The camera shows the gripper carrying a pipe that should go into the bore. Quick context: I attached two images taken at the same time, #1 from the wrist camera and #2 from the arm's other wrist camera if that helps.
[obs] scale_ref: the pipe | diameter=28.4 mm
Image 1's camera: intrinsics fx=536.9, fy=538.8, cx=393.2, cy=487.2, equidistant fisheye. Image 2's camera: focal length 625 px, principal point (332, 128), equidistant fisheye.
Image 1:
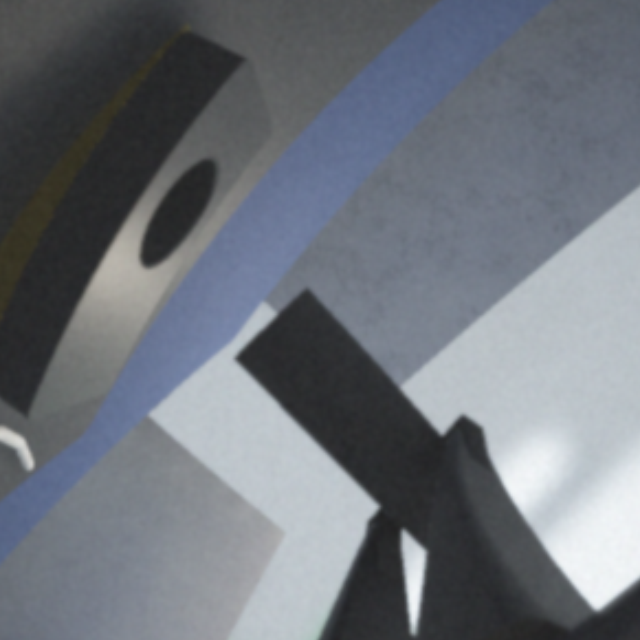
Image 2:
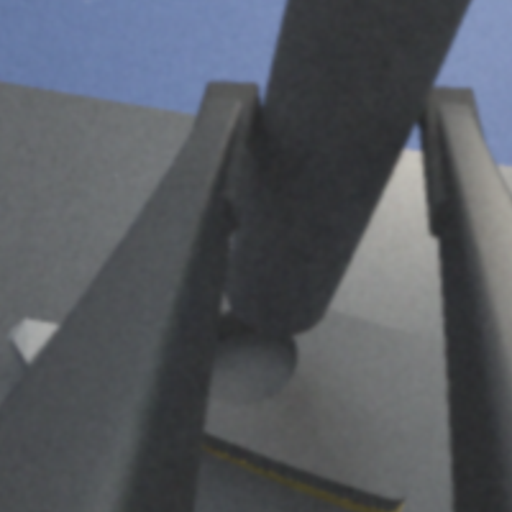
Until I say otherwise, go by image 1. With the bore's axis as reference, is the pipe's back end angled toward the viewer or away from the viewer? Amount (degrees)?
away, 5 degrees
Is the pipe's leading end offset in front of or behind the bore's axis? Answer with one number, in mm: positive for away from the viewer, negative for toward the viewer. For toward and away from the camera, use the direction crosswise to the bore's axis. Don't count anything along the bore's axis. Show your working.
Image 1: tip at (269, 322), bore at (180, 213)
Image 2: tip at (277, 289), bore at (242, 354)
Let g be the gap along the axis, d the offset away from image 1's camera, and s the offset downward in image 1
s ≈ 12.1 mm
In image 1 it looks 37.0 mm out along the axis: 0.94 g + 0.35 d - 0.01 s = 37.0
In image 2 it looks 13.5 mm across the axis (right is positive): 0.64 d + 0.76 s = 13.5
Solving: g = 37.0 mm, d = 6.7 mm
Answer: 6.7
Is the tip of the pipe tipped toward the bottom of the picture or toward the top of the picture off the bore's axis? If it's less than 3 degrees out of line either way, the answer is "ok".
up
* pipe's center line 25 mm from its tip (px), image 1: (330, 386)
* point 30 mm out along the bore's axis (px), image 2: (229, 306)
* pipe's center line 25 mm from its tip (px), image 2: (296, 235)
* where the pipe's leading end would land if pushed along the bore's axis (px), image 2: (286, 351)
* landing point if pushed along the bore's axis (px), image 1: (163, 254)
